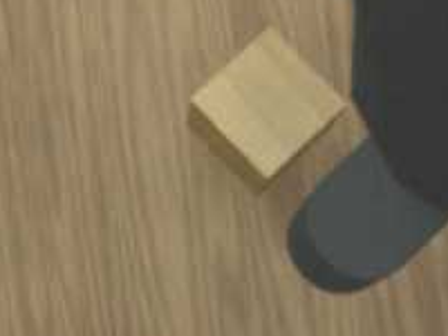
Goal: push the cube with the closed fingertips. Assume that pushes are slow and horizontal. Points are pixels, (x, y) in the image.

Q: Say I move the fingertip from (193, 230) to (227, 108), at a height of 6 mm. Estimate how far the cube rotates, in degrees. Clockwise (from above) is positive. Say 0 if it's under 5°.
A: 22
